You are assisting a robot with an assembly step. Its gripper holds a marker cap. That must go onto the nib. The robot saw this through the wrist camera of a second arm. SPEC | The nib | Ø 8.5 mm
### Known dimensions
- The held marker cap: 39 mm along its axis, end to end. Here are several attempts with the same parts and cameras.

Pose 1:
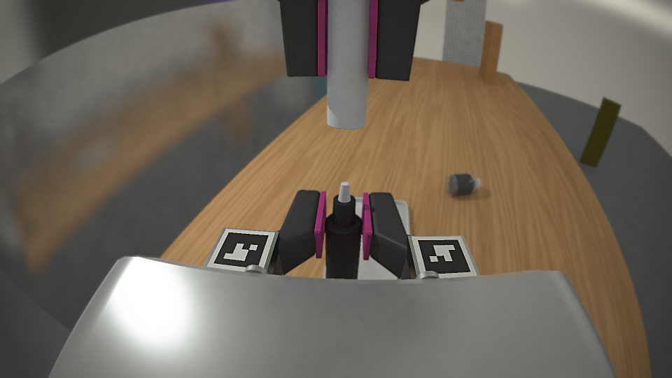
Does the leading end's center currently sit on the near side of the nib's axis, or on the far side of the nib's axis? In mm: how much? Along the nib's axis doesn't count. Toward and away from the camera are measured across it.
0.0 mm

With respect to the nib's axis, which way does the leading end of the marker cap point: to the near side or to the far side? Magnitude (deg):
0°

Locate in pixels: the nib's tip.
x=344, y=183

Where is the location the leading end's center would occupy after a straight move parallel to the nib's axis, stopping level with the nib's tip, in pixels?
x=344, y=183

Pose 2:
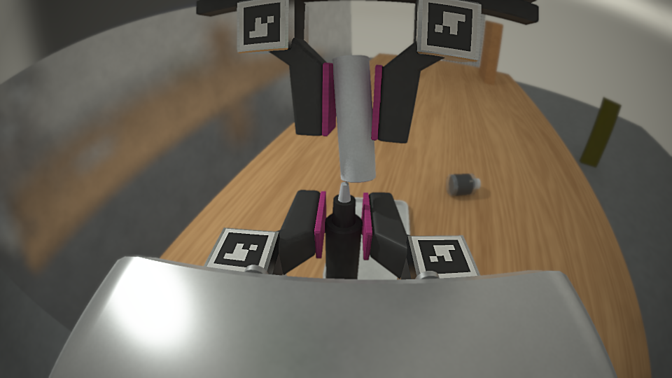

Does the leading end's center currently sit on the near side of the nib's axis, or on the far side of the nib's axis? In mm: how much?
far side, 1.4 mm

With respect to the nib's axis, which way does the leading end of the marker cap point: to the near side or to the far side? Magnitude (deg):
near side, 13°

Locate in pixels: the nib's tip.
x=344, y=183

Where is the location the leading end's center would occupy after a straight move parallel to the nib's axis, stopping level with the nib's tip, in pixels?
x=358, y=182

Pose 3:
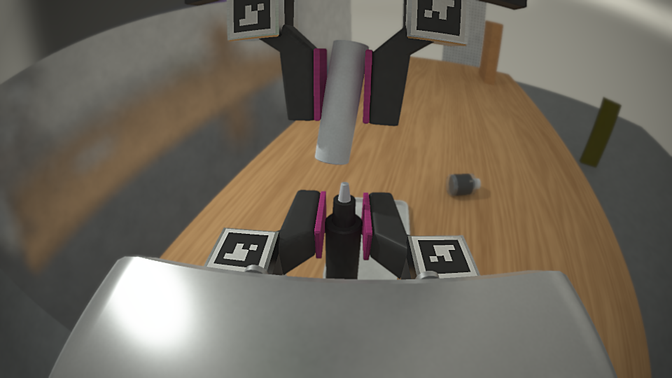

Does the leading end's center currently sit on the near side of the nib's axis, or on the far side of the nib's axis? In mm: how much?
far side, 5.5 mm

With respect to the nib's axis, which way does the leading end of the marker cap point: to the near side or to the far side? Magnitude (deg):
near side, 10°

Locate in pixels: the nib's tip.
x=344, y=183

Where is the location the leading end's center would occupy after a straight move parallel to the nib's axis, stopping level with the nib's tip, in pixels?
x=331, y=175

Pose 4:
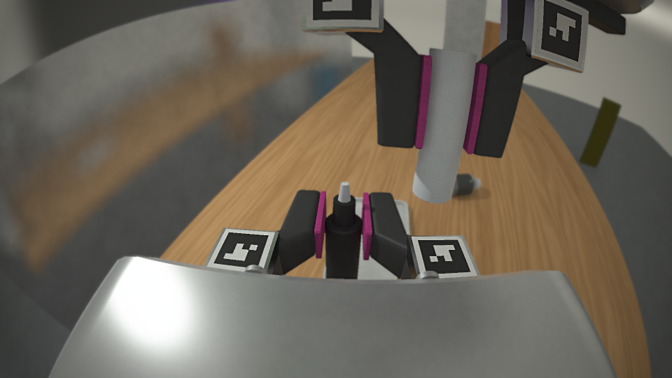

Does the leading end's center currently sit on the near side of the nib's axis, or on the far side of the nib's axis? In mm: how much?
near side, 8.7 mm

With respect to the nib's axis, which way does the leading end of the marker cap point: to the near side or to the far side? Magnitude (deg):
0°

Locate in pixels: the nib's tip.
x=344, y=183

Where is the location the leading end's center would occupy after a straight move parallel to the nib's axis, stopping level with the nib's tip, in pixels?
x=428, y=208

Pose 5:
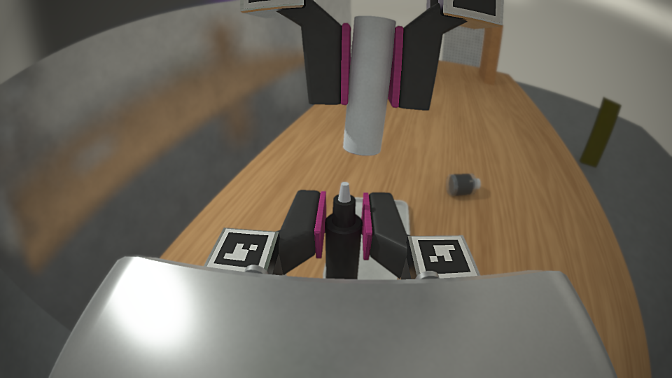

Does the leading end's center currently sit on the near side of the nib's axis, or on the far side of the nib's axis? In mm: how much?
near side, 0.3 mm

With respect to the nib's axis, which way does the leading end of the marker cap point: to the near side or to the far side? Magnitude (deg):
near side, 2°

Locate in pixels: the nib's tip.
x=344, y=183

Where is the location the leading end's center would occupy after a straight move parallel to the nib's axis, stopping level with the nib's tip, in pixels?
x=359, y=184

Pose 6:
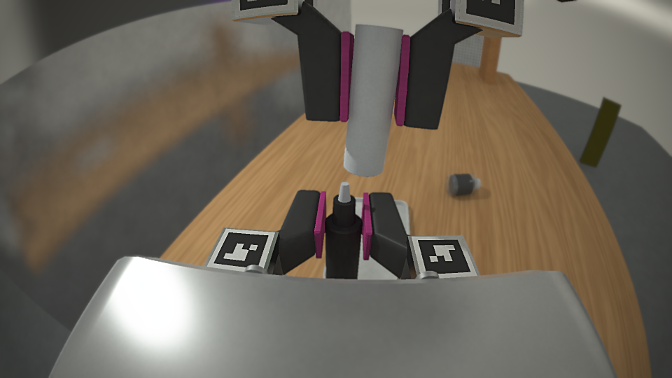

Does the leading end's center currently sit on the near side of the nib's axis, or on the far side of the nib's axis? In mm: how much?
near side, 6.8 mm

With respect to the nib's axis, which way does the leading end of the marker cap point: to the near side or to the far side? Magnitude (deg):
far side, 3°

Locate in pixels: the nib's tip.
x=344, y=183

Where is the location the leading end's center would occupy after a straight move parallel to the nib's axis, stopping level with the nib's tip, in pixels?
x=361, y=195

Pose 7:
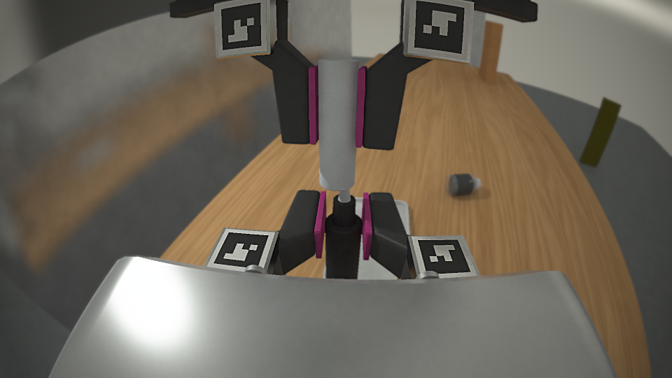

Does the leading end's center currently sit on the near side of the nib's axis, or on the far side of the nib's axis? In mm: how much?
far side, 0.3 mm

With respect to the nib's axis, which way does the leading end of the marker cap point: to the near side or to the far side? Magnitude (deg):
0°

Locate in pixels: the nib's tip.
x=344, y=183

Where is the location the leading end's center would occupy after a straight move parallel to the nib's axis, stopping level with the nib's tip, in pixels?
x=337, y=183

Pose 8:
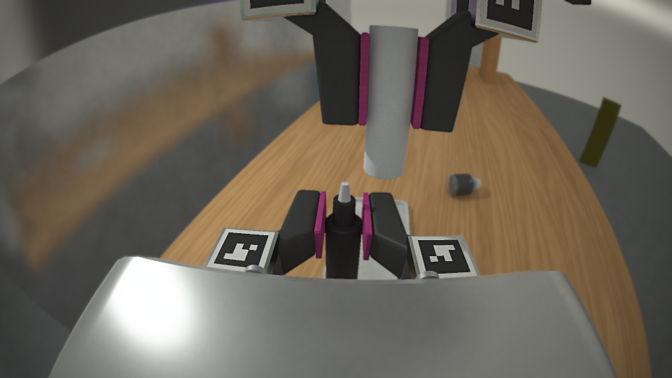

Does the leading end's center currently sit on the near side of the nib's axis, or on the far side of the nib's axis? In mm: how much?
near side, 7.4 mm

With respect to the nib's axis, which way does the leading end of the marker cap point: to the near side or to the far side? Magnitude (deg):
far side, 4°

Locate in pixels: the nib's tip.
x=344, y=183

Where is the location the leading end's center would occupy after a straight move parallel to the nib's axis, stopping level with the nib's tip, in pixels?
x=380, y=198
